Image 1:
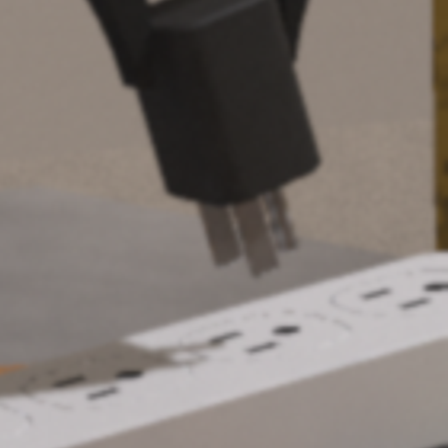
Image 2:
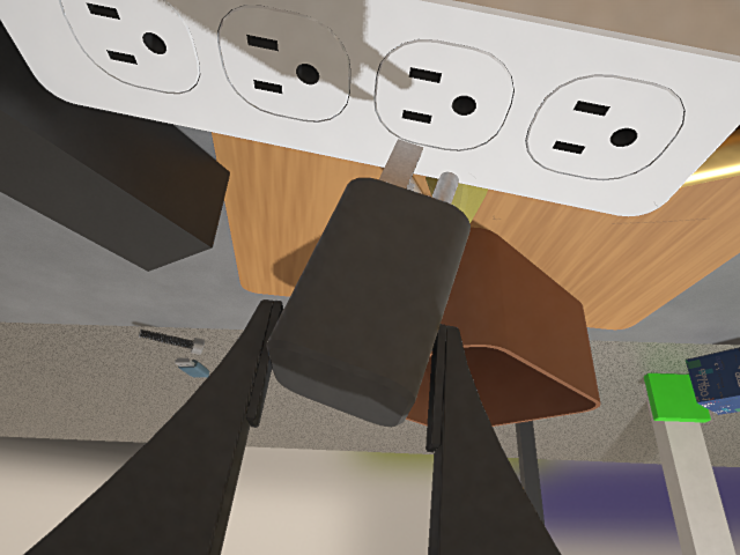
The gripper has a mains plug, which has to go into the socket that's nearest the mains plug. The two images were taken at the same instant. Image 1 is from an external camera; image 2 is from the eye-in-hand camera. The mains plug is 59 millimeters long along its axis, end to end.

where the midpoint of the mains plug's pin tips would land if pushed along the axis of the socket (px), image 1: (279, 341)
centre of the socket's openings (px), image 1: (263, 336)
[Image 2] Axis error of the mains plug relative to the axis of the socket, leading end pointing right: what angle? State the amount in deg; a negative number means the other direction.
8
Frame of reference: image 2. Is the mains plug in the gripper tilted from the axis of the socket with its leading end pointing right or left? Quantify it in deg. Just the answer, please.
right, 8°
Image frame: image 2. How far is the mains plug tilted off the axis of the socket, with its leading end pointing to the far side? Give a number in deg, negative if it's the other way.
1
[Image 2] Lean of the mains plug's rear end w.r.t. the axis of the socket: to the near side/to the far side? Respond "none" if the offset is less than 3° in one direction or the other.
none
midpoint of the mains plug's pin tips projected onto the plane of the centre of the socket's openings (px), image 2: (436, 118)
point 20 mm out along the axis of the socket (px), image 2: (429, 159)
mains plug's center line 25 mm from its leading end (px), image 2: (394, 249)
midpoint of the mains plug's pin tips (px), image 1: (267, 259)
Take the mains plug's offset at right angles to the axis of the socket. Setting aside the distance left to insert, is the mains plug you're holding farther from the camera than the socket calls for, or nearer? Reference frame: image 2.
Farther
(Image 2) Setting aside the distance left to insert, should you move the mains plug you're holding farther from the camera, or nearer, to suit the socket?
Nearer
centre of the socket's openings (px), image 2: (440, 101)
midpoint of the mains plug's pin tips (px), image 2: (426, 170)
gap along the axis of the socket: 18 mm
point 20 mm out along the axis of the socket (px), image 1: (249, 247)
